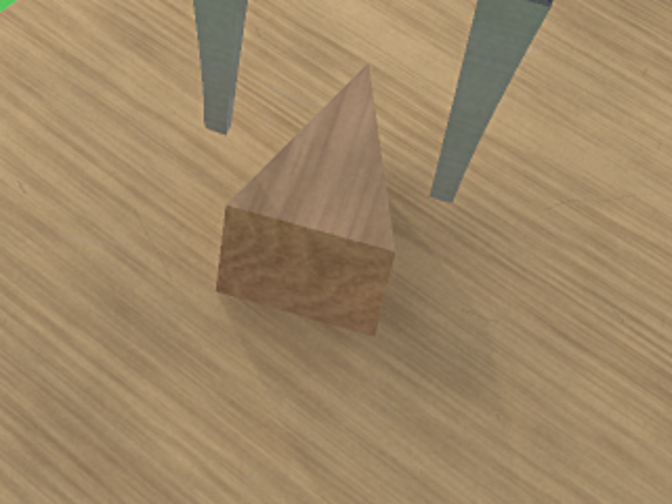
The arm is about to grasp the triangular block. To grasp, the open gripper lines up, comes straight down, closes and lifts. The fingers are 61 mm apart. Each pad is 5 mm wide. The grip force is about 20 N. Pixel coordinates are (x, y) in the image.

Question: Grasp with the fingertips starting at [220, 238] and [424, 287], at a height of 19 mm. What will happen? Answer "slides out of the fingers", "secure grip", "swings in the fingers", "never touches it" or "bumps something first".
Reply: secure grip
